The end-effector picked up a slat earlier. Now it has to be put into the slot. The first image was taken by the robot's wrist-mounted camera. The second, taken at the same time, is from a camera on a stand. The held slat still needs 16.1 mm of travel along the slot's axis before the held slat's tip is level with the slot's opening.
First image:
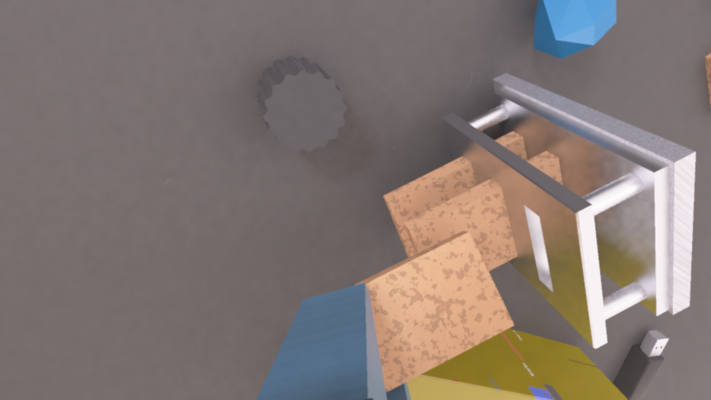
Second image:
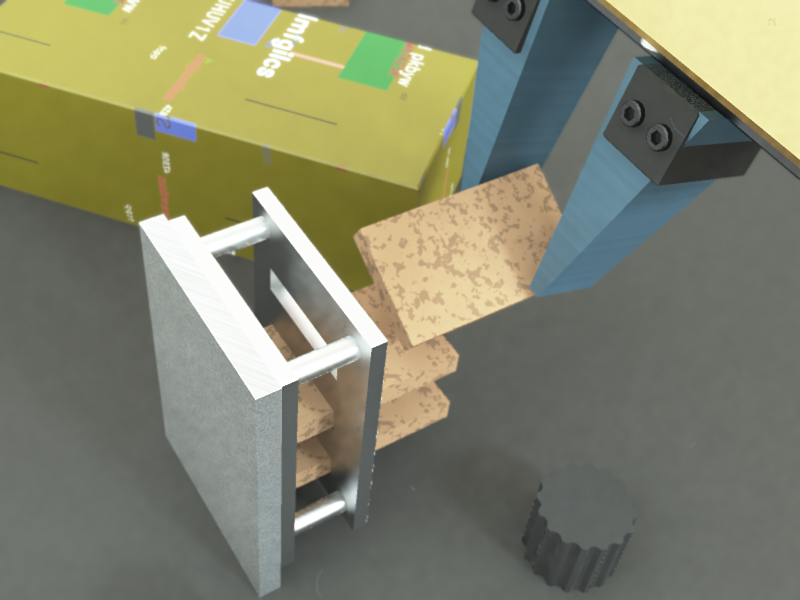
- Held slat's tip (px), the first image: [488, 276]
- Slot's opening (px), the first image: [539, 250]
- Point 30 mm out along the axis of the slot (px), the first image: [444, 299]
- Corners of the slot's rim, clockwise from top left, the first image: [524, 204], [539, 216], [553, 293], [539, 279]
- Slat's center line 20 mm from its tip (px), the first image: [424, 309]
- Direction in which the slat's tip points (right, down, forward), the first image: [0.90, -0.44, 0.08]
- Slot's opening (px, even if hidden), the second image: [319, 316]
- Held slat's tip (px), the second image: [382, 290]
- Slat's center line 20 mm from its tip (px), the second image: [457, 260]
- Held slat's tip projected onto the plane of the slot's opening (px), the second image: [318, 316]
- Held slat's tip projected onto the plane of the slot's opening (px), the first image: [539, 250]
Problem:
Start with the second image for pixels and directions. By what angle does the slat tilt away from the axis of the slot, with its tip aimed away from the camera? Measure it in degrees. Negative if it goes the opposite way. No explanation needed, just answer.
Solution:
1
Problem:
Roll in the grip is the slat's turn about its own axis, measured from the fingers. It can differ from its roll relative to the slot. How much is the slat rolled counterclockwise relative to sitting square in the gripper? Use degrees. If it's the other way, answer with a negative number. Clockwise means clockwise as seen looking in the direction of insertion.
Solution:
31
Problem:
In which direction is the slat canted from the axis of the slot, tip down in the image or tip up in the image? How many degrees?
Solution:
0 degrees
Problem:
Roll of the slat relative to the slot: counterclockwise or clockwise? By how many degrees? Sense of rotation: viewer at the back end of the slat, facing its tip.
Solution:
Counterclockwise, 31 degrees
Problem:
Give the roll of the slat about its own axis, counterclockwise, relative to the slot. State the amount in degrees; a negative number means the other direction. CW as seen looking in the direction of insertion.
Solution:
31
